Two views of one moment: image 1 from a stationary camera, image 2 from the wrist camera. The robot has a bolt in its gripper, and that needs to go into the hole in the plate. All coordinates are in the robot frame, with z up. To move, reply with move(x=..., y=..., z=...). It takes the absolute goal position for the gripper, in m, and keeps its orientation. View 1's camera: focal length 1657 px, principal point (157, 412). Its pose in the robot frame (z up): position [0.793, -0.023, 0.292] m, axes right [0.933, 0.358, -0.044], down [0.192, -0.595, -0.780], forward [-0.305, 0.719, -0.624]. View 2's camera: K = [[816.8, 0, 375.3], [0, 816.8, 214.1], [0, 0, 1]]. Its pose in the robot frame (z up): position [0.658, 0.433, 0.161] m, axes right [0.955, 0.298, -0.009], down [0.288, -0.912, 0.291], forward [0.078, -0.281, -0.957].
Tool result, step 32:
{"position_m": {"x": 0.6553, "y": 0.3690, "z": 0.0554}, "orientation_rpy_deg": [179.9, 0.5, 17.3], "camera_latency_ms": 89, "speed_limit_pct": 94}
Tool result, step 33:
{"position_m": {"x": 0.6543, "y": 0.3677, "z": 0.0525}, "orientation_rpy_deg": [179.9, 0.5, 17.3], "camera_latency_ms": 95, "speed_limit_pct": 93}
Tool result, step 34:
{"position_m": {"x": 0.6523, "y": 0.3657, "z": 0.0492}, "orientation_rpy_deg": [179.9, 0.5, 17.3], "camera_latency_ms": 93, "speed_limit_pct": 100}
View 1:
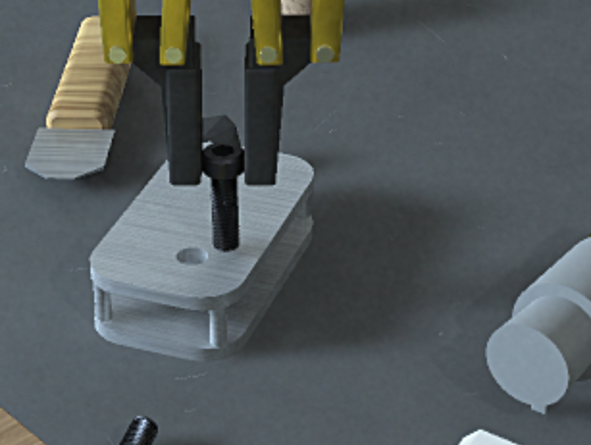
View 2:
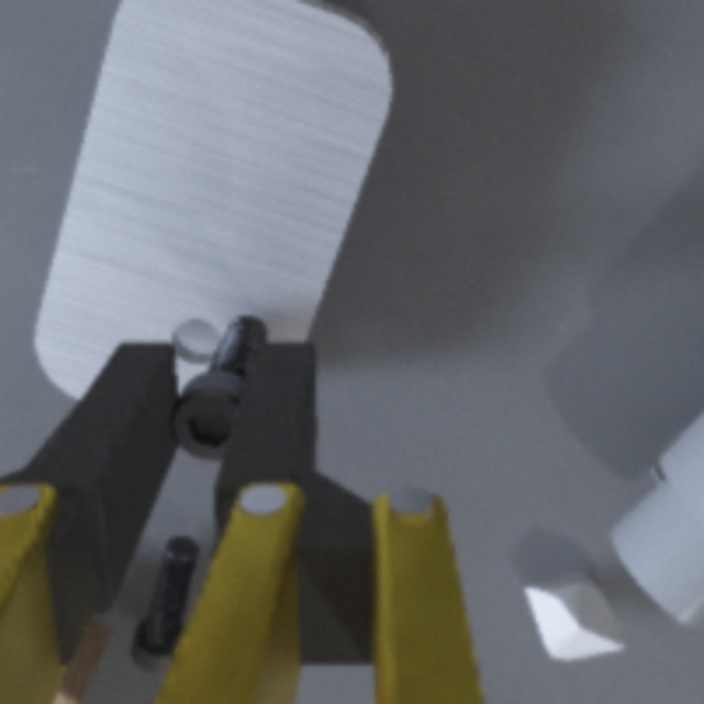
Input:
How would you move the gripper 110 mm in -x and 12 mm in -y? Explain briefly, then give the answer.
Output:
Now at {"x": 0.6523, "y": 0.3657, "z": 0.0492}
Move by {"x": -0.1100, "y": -0.0120, "z": 0.0000}
x: 0.6523 - 0.1100 = 0.5423
y: 0.3657 - 0.0120 = 0.3537
z: 0.0492 + 0.0000 = 0.0492
Answer: move(x=0.5423, y=0.3537, z=0.0492)
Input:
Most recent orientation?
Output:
[179.9, 0.5, 17.3]
